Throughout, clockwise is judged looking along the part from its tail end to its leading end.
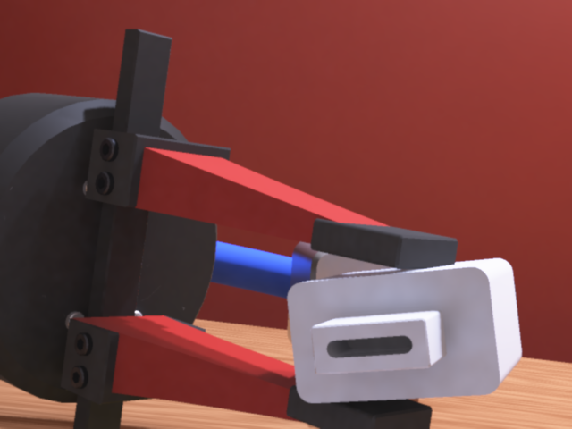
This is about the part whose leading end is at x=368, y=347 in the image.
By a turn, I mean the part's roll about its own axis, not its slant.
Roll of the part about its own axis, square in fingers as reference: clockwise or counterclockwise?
clockwise
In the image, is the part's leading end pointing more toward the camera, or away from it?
toward
